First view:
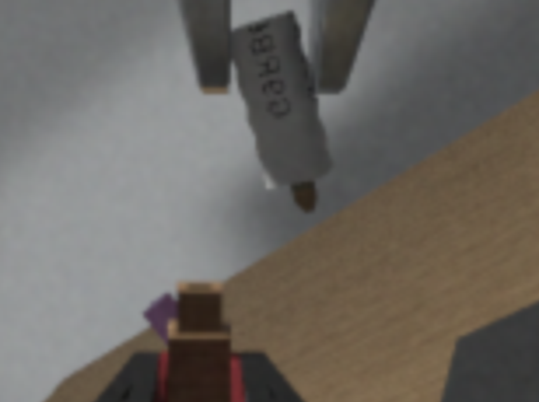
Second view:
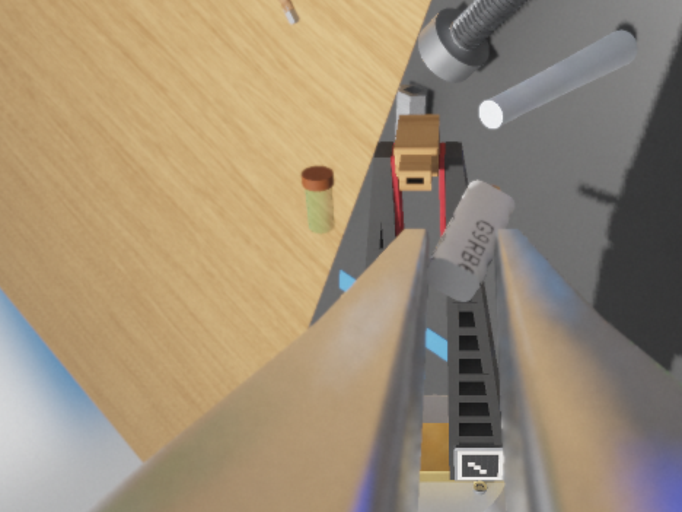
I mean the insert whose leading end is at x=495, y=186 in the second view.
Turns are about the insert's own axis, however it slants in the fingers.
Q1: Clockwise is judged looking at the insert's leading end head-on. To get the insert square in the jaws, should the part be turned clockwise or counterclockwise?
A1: Clockwise
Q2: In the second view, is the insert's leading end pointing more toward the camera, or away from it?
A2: Away
